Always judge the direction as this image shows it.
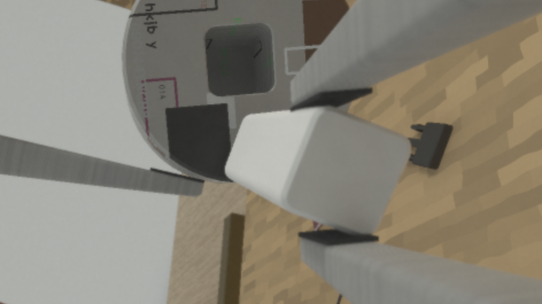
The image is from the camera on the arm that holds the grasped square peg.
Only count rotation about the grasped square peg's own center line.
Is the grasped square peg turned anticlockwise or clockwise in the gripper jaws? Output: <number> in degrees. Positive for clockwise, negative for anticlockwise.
25
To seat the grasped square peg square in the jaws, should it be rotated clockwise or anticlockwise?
Anticlockwise
